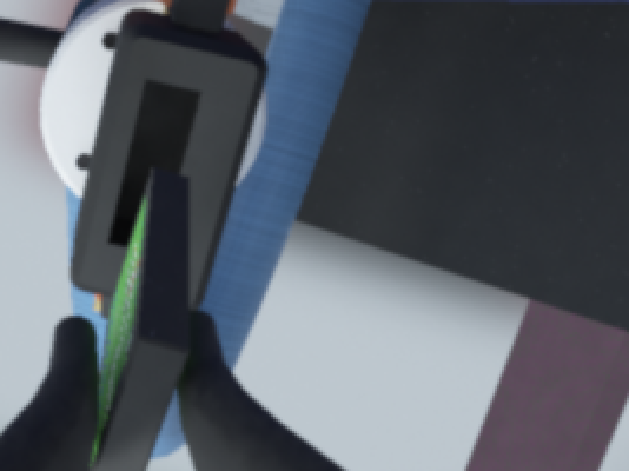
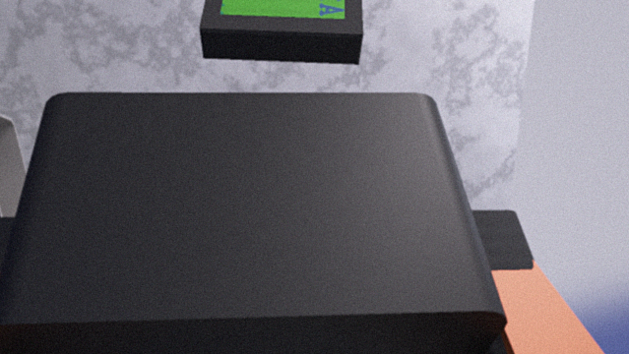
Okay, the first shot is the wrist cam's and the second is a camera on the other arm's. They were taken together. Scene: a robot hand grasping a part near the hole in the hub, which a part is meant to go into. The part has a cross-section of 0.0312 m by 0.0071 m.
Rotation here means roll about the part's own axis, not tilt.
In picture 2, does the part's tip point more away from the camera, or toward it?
Toward

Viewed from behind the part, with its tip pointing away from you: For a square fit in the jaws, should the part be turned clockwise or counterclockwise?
Counterclockwise

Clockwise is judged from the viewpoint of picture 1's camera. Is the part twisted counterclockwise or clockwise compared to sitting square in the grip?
Clockwise

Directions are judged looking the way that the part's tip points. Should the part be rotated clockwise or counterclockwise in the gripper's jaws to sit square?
Counterclockwise
